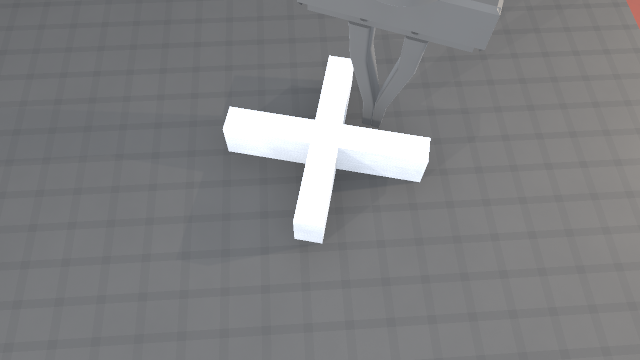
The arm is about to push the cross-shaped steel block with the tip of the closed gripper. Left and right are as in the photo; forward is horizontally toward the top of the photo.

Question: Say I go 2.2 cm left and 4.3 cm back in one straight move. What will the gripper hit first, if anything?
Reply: The cross-shaped steel block
